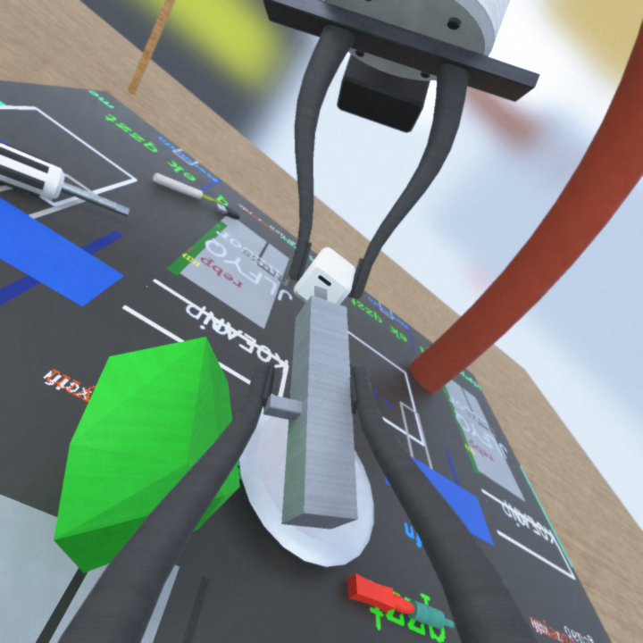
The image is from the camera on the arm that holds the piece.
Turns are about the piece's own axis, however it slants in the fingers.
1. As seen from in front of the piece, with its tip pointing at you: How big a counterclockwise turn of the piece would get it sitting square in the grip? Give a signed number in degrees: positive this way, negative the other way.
-24
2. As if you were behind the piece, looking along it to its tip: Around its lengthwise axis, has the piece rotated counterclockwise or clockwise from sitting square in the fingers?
Clockwise
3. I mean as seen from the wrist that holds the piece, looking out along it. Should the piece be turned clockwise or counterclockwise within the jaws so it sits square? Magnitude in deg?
Counterclockwise, 24°
